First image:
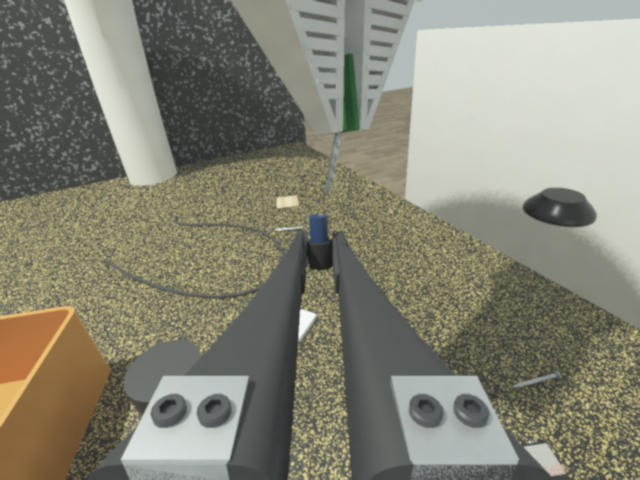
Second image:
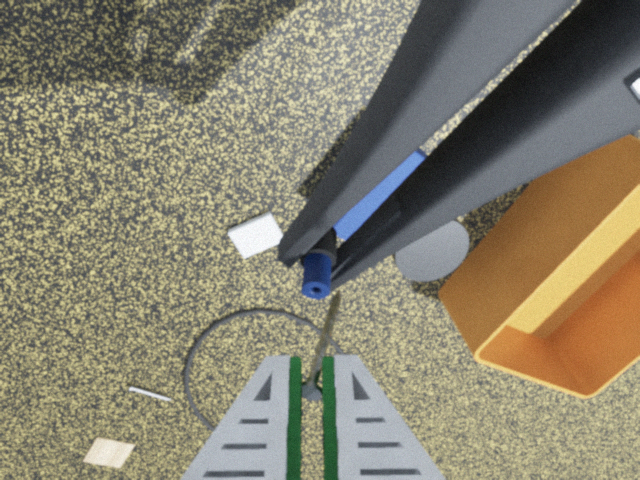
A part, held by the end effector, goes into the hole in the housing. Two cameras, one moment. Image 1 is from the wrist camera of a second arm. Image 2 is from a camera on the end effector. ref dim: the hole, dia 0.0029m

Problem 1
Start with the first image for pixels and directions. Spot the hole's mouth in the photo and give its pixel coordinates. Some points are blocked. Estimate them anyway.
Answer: [318, 216]
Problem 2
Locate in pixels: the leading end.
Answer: [326, 197]
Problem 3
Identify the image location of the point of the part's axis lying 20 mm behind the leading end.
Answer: [335, 145]
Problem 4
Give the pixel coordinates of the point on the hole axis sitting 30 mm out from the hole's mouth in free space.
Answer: [314, 146]
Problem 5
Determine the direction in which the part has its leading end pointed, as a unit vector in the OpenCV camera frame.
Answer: [-0.17, 0.96, 0.21]
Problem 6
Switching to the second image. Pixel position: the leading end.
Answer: [339, 290]
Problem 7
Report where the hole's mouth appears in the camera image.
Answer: [315, 290]
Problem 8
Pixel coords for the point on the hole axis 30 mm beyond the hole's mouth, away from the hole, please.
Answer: [309, 385]
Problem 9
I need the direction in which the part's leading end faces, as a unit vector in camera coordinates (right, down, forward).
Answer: [0.24, -0.62, 0.75]
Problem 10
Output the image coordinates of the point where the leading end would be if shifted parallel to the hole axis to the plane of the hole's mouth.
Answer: [340, 260]
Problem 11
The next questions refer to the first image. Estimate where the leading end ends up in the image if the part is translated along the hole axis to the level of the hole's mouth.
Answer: [327, 222]
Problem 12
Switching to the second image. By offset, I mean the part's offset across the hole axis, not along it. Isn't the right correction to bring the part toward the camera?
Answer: No
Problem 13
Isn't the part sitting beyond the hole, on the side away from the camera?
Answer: No
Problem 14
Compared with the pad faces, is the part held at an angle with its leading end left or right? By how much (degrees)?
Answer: right, 15°
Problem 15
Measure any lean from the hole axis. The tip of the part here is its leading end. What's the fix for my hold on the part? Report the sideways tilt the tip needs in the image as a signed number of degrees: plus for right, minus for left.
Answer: -11°
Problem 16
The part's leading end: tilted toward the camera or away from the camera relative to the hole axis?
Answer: away
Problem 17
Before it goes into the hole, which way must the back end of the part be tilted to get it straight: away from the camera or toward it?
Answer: The back end must be tilted 7° away from the camera.
